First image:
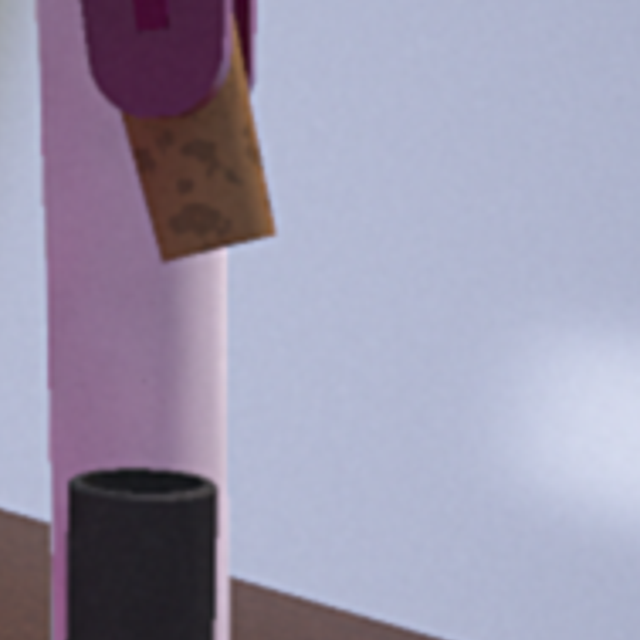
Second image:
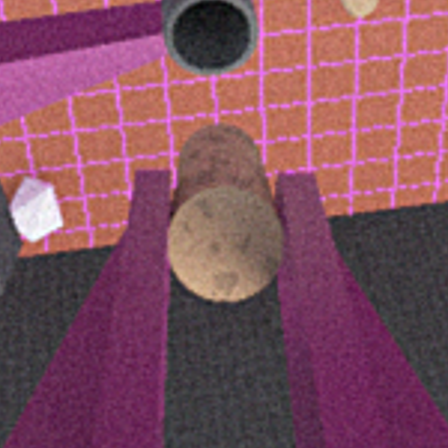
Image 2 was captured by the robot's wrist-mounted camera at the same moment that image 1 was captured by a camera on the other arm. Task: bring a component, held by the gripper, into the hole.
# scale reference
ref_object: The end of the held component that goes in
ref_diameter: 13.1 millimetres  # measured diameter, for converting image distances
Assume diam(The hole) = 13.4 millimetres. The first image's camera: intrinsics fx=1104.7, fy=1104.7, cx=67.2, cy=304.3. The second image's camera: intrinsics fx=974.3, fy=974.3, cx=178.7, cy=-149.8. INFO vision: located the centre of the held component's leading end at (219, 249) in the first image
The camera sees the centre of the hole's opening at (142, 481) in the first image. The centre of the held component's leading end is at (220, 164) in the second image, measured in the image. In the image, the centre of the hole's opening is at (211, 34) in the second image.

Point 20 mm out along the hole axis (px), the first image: (146, 294)
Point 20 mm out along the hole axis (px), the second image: (221, 98)
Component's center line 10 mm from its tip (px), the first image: (196, 155)
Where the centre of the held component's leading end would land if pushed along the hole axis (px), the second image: (208, 76)
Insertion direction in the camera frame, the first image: [-0.02, 1.00, 0.04]

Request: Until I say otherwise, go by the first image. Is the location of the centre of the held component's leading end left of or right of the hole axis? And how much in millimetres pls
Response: Right, 8 mm

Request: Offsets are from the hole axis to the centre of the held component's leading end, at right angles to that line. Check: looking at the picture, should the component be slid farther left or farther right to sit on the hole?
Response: Farther left

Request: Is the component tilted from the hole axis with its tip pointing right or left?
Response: Right

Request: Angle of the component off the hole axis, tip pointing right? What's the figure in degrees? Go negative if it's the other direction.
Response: 14

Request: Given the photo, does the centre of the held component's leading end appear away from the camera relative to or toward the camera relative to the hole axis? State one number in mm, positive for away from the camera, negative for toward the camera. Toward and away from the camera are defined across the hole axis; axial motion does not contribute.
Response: -2
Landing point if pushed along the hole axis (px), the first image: (214, 487)

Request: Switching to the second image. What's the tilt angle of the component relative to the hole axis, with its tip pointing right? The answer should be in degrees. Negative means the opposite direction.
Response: 1

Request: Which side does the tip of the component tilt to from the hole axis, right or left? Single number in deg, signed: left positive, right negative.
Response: -1
